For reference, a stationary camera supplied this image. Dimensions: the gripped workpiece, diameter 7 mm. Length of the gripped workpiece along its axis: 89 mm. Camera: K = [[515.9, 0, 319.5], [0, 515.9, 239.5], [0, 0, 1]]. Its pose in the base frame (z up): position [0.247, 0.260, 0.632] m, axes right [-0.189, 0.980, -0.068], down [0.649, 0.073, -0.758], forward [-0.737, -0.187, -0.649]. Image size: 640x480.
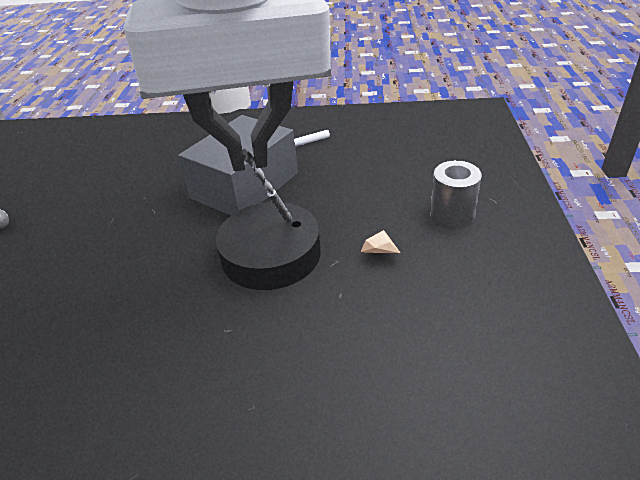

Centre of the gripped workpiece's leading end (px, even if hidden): [289, 220]

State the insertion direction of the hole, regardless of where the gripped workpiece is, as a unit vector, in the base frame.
[0.00, 0.00, -1.00]

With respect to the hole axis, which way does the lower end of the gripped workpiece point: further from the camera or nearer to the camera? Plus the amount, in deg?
Further, 14 degrees

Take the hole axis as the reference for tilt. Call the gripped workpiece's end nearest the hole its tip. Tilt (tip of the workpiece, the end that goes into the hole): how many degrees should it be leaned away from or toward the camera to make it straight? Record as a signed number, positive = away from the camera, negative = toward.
-14°

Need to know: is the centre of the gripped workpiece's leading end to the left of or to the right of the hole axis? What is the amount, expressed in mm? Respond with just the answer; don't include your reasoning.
Left, 6 mm

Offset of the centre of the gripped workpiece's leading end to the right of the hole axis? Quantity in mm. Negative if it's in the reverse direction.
-6
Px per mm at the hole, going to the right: 1.2

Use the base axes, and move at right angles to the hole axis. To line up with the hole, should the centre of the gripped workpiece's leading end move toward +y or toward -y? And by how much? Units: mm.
+y, 6 mm
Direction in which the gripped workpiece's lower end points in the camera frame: [0.31, 0.52, 0.80]
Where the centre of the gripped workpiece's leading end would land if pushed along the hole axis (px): [289, 222]
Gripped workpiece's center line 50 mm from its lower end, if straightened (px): [282, 170]

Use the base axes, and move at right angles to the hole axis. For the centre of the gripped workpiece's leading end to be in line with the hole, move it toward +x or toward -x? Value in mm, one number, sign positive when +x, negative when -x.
2

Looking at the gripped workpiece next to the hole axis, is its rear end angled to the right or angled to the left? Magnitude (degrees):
Left, 16 degrees

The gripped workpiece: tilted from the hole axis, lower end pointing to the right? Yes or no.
Yes
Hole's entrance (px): [296, 224]
